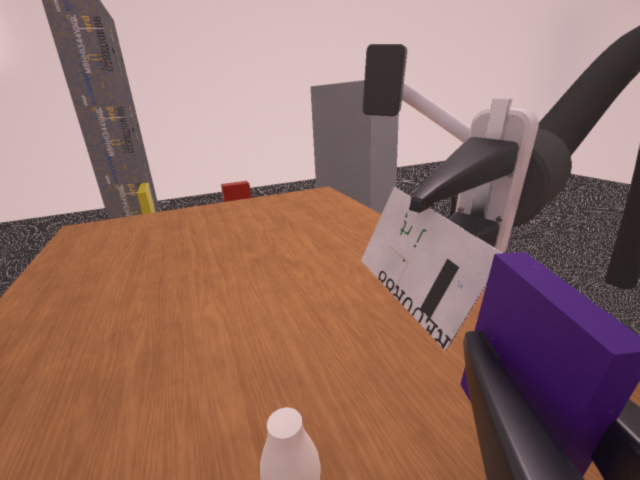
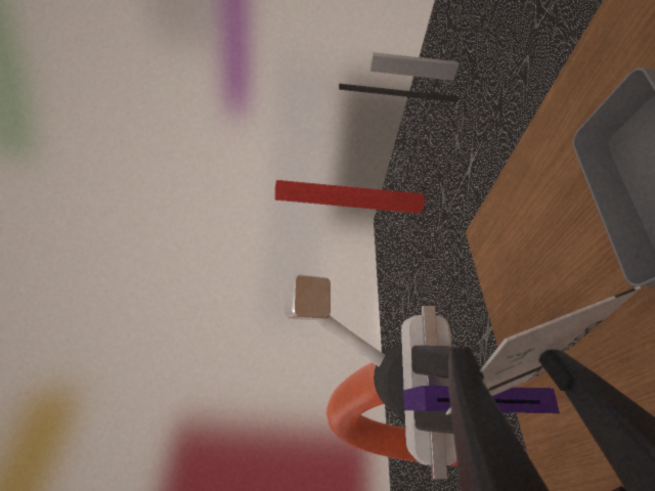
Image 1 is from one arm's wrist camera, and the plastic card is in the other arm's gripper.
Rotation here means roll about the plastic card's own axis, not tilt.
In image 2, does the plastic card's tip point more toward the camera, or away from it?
Away

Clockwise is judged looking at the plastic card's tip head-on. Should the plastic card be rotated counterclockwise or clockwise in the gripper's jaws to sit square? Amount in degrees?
20° counterclockwise
